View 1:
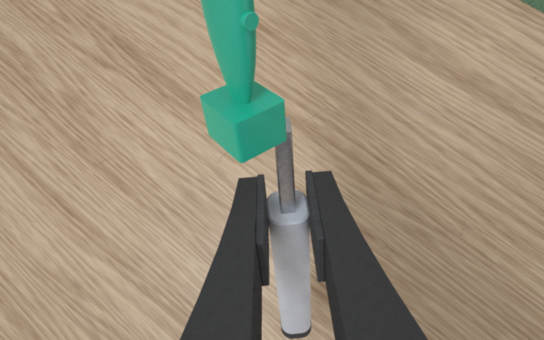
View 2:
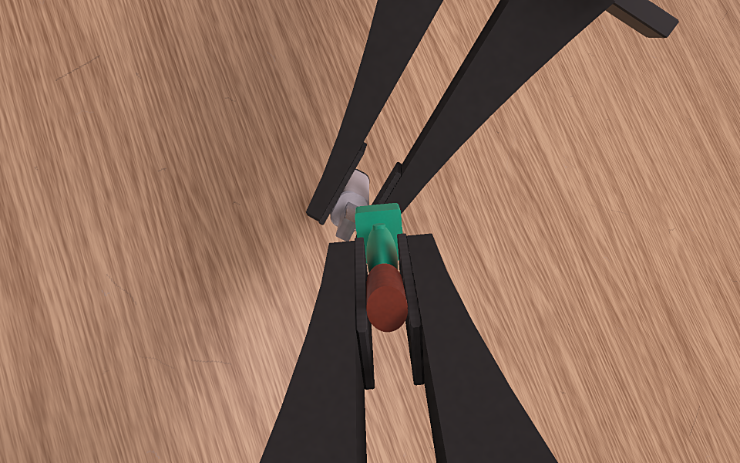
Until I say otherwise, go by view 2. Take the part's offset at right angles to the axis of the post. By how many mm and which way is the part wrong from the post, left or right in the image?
10 mm right
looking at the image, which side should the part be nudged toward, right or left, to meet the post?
left
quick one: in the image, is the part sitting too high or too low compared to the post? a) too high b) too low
a
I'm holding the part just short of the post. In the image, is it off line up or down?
up
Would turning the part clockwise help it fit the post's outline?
Yes.
